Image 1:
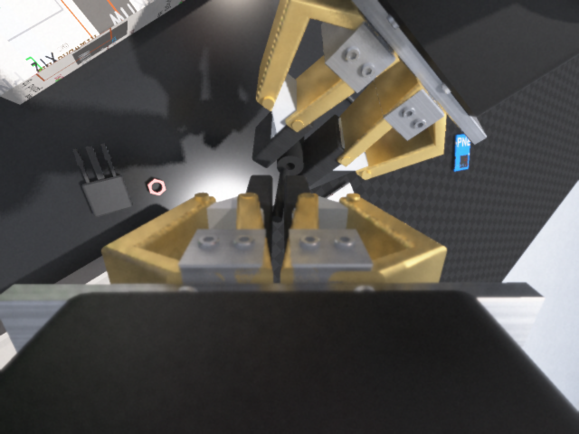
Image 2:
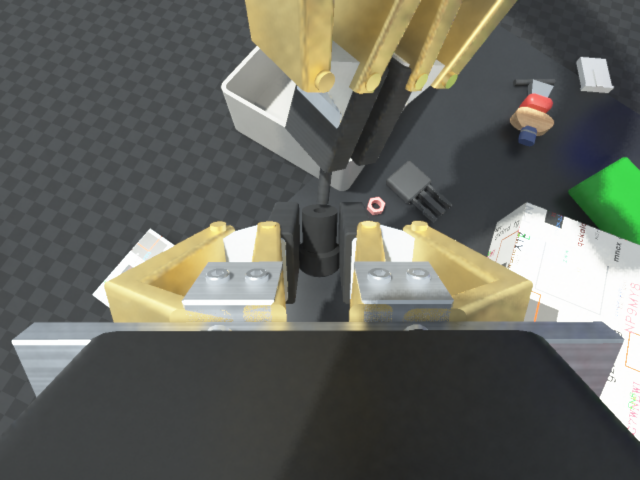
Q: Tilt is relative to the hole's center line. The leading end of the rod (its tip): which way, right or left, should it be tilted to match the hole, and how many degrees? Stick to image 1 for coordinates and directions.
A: Left, 7°
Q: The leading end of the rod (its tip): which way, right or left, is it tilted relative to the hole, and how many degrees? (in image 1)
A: Right, 7°
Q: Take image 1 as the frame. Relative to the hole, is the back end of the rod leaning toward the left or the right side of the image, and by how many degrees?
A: Toward the left side, 7 degrees
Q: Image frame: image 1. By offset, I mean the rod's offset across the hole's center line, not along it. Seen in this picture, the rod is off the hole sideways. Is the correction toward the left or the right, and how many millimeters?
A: Toward the right, 2.7 mm
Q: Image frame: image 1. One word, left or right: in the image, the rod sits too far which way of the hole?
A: left
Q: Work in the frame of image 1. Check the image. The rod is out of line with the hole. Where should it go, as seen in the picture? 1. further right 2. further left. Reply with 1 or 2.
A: 1
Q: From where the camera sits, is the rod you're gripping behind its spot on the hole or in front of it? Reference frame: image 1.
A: Behind
